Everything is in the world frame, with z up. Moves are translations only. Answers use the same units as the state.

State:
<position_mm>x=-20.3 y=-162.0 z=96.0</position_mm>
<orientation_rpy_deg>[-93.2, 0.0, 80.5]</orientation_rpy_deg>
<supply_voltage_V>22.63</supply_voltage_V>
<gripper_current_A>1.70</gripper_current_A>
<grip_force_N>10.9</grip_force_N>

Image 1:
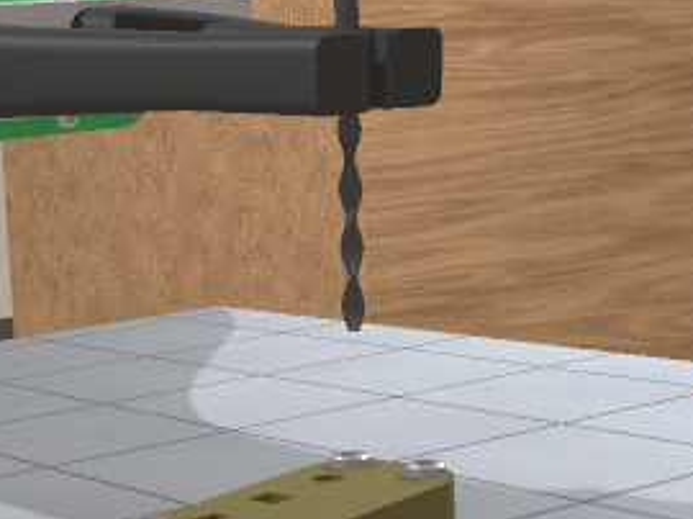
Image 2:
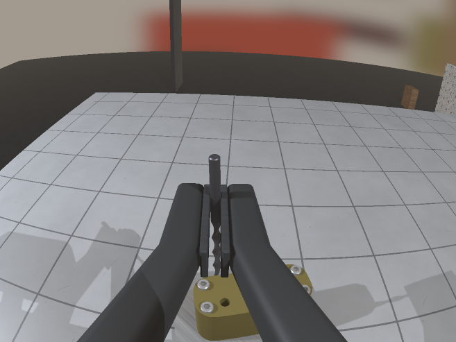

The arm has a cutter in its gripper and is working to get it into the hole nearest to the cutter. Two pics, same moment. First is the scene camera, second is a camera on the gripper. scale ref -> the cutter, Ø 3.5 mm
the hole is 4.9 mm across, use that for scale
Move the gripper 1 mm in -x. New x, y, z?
x=-21.3 y=-162.0 z=96.0
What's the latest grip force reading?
10.9 N
